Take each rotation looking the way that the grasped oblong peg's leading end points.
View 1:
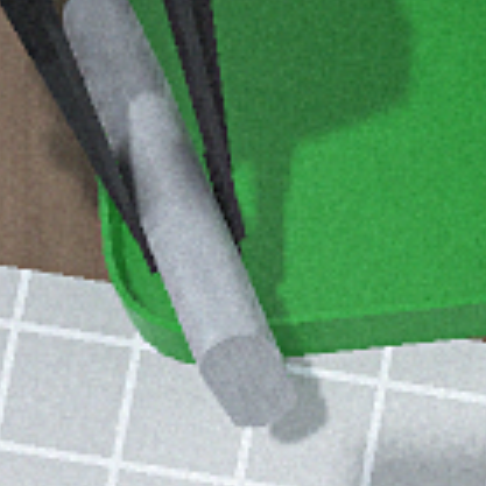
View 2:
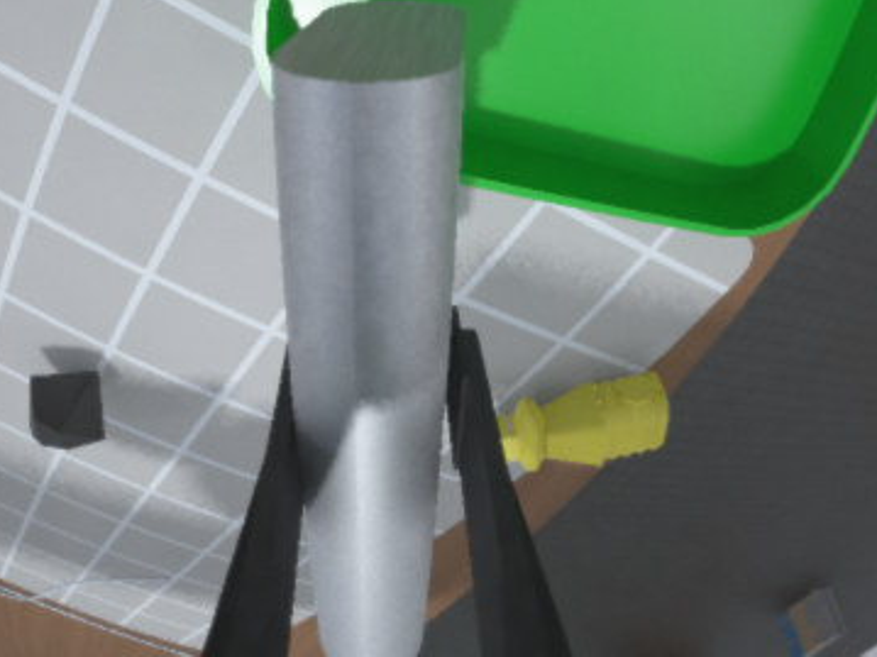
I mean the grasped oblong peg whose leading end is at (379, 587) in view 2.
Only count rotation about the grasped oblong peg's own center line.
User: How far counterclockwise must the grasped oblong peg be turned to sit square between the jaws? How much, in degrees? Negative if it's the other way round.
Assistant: 8
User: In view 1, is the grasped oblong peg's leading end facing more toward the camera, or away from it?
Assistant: Toward
